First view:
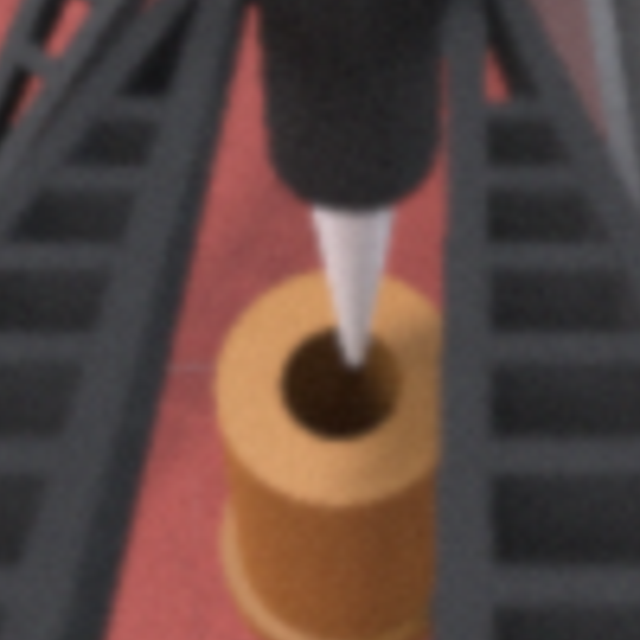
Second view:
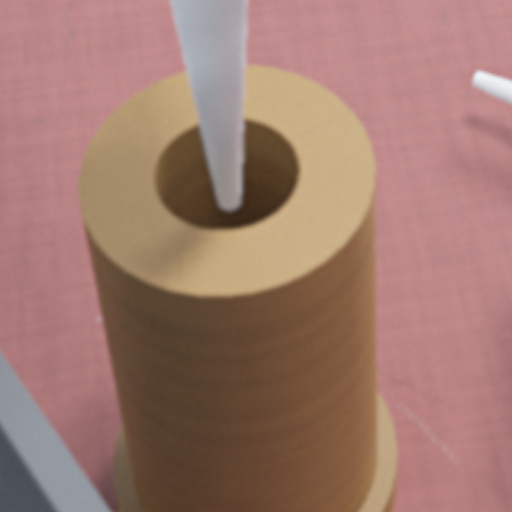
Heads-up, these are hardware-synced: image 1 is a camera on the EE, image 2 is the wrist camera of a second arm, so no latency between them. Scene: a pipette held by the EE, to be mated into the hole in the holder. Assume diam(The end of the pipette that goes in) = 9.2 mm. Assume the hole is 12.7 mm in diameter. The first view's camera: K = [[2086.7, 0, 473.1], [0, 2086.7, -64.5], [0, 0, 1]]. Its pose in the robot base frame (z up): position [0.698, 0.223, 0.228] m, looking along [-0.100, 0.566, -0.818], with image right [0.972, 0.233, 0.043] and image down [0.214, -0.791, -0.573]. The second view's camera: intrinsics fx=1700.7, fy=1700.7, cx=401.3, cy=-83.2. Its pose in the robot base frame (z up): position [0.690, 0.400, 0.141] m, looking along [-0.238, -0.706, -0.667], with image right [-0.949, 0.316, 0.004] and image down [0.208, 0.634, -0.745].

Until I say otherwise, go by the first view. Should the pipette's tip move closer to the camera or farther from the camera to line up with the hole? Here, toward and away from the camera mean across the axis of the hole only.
Closer
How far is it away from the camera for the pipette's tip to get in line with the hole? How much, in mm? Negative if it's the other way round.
-2.9
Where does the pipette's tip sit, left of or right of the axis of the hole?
Right
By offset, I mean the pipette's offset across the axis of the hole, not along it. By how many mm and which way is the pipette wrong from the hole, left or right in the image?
1.5 mm right
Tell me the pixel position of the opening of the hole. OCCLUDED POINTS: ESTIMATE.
x=341, y=383
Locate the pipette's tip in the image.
x=355, y=355
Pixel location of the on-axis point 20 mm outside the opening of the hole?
x=339, y=299
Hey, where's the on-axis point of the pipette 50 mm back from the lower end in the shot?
x=353, y=112
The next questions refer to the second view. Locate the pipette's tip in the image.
x=229, y=201
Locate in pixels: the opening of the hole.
x=227, y=172
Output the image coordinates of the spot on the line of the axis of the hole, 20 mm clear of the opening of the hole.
x=211, y=9
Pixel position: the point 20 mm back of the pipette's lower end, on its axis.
x=213, y=38
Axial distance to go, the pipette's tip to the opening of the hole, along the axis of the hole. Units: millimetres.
0.1 mm
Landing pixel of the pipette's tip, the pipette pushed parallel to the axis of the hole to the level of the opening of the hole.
x=229, y=202
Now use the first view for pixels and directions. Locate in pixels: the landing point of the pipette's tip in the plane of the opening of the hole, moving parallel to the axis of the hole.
x=355, y=356
